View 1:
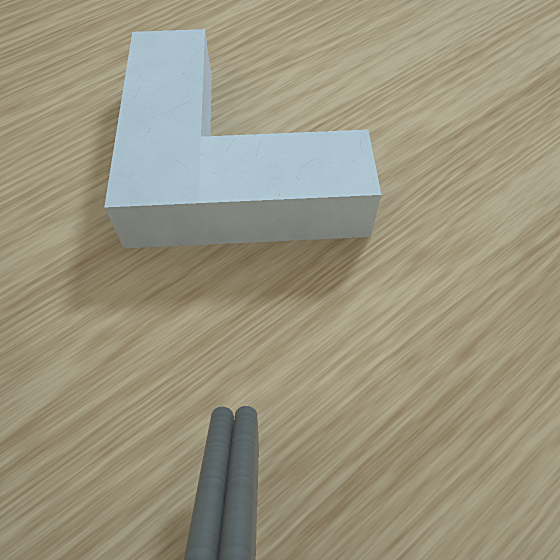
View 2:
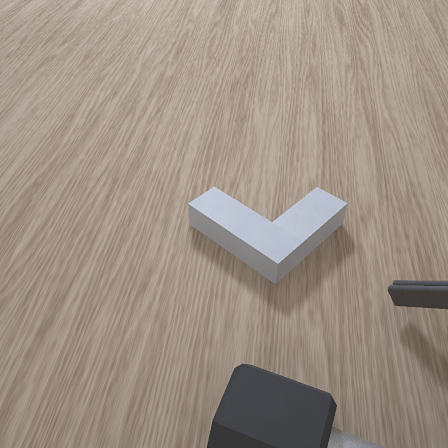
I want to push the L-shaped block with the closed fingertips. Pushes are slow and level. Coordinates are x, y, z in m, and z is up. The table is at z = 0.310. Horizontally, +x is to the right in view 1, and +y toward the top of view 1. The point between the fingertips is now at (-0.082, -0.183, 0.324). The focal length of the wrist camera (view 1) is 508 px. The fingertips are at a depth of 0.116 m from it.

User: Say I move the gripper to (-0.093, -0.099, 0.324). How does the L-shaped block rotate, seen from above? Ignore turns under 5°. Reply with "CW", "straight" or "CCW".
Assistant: straight
